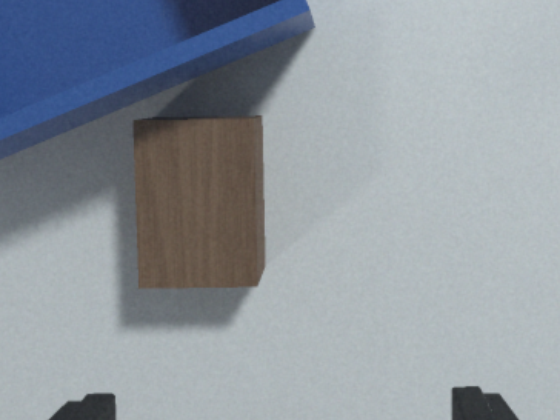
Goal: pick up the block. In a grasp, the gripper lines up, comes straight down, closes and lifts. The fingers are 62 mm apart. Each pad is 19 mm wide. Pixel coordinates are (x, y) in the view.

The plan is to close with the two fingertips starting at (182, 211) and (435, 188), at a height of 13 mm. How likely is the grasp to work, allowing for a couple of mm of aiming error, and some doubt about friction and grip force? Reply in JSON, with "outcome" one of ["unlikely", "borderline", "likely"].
{"outcome": "unlikely"}
